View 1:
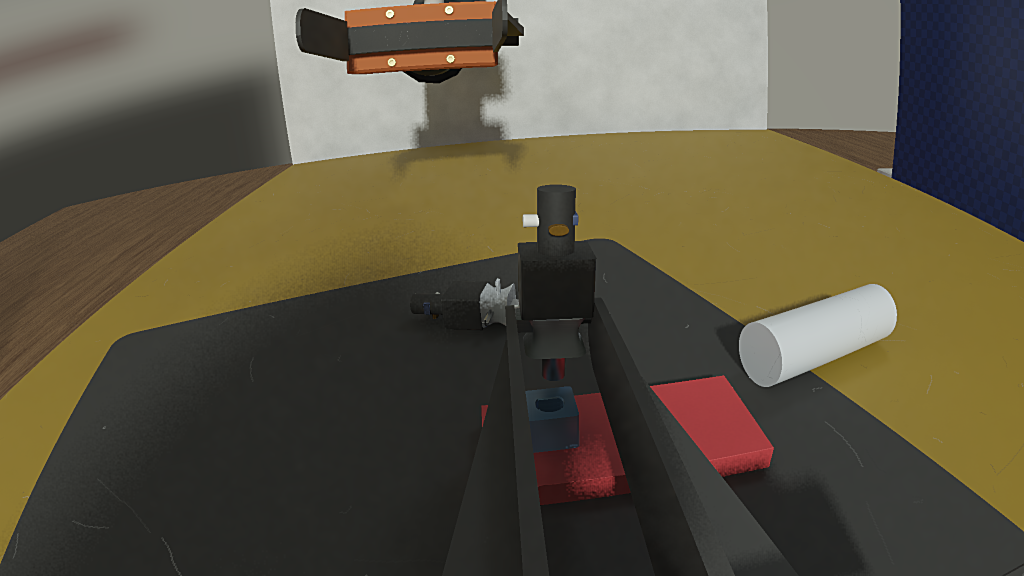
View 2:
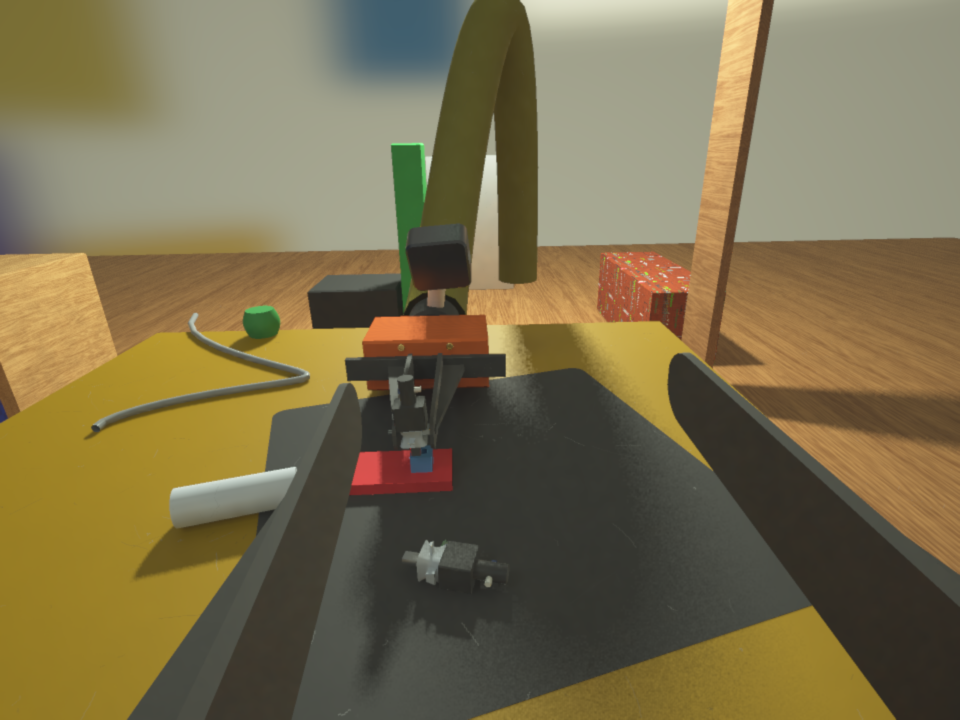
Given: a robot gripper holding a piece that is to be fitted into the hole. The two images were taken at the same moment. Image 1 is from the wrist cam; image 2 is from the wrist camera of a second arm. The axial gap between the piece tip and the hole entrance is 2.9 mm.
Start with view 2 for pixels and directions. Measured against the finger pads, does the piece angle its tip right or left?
right
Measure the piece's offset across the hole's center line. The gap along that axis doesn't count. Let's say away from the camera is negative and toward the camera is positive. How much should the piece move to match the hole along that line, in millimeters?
-7 mm
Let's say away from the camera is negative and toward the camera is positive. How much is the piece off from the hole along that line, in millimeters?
+7 mm
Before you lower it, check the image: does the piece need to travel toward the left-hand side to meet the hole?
No
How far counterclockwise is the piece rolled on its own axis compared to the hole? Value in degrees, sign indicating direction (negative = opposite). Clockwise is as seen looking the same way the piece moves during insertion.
-1.2
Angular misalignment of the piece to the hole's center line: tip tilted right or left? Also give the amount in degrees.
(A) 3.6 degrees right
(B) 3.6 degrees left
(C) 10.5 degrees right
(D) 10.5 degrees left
A
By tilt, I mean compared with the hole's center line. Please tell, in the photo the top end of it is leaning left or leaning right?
left
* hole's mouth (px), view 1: (549, 403)
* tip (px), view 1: (553, 375)
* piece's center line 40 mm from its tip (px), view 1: (556, 216)
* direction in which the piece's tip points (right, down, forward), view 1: [0.01, 0.92, 0.40]
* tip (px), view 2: (416, 454)
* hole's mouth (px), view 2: (421, 451)
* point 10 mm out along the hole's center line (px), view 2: (420, 436)
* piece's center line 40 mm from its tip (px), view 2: (406, 388)
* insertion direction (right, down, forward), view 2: [0.02, 0.93, 0.38]
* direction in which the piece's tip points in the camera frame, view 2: [0.08, 0.91, 0.40]
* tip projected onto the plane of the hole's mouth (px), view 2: (416, 459)
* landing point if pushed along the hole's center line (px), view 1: (553, 384)
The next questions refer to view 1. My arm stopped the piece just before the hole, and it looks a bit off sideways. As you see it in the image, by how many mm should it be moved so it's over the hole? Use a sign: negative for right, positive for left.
+1 mm
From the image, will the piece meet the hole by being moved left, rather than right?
Yes
